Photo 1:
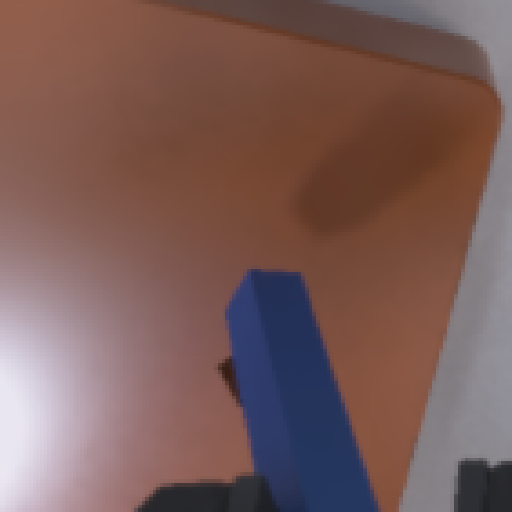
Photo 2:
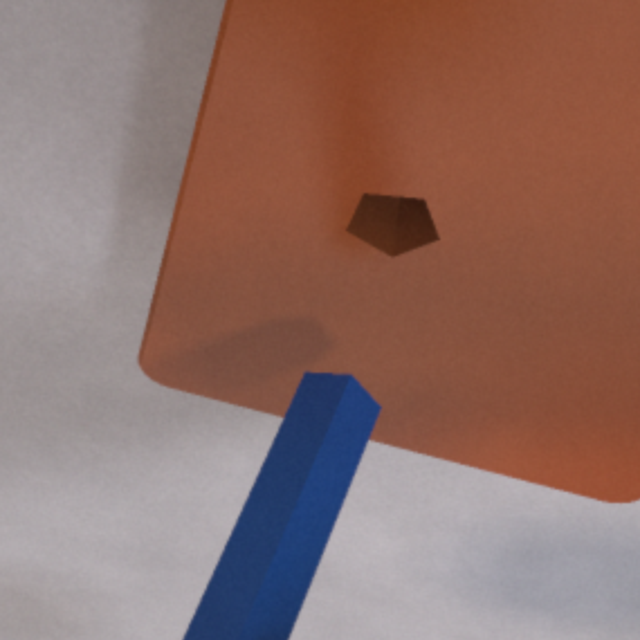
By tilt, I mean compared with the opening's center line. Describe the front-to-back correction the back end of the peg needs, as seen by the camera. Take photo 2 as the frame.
Leaning away from the camera

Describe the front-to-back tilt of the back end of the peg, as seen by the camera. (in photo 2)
Leaning toward the camera

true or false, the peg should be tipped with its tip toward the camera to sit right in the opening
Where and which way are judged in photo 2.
true

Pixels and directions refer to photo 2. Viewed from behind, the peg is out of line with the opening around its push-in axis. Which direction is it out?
Counterclockwise

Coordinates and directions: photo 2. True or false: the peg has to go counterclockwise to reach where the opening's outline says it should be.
False.

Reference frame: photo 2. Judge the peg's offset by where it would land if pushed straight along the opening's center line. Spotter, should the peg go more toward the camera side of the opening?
Yes

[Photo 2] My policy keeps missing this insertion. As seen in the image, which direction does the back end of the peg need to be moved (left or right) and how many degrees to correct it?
Right, 12 degrees

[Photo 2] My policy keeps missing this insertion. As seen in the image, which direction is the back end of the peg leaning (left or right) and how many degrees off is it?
Left, 12 degrees

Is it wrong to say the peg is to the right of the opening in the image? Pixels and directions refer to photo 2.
Yes

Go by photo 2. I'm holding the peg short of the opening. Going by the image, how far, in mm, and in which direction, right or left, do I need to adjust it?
3 mm, right

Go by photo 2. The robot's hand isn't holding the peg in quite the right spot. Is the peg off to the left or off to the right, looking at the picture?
It's off to the left.
